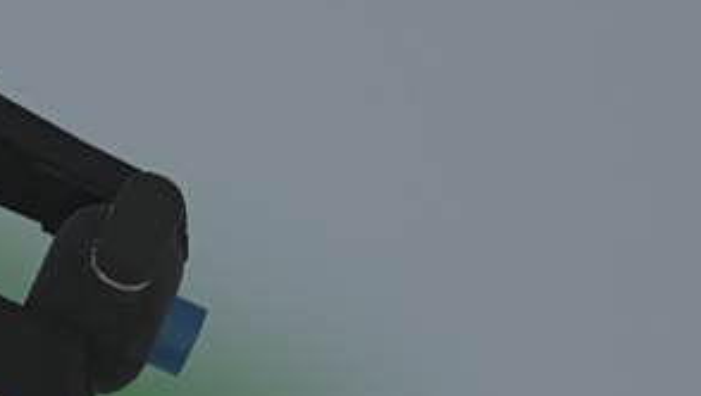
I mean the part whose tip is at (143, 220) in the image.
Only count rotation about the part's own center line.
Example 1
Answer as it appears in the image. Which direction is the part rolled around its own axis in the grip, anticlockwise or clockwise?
Anticlockwise

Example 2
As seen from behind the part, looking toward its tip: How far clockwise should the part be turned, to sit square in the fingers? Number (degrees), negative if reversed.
-10.8

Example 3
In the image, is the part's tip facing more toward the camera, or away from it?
Toward
